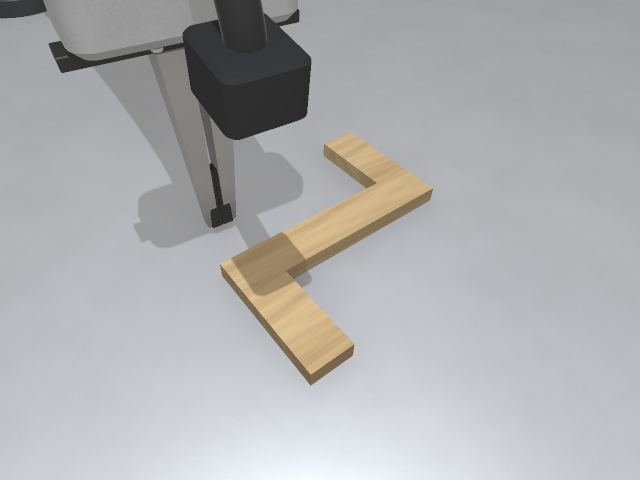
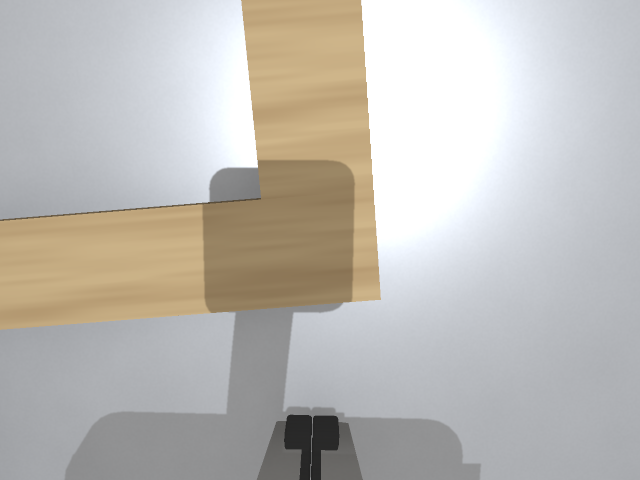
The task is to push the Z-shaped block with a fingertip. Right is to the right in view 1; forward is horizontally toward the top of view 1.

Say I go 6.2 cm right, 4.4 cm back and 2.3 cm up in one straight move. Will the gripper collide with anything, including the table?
No.
